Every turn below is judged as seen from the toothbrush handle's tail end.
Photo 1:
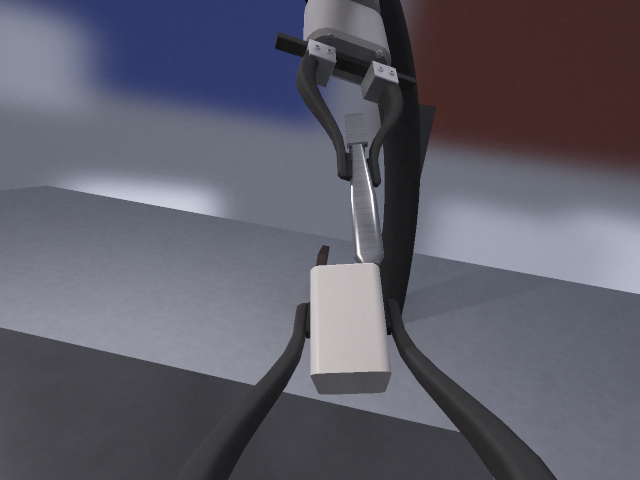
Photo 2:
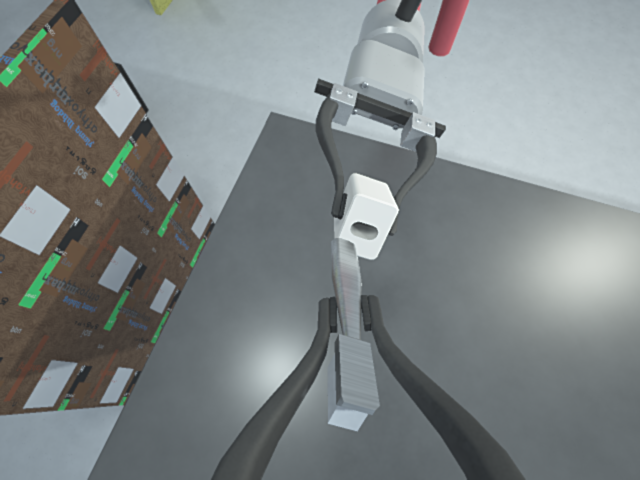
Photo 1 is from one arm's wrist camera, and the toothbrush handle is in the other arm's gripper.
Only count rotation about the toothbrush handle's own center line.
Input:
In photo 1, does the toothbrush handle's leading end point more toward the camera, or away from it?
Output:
Toward
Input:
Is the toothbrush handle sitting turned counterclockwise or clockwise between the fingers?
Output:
Clockwise
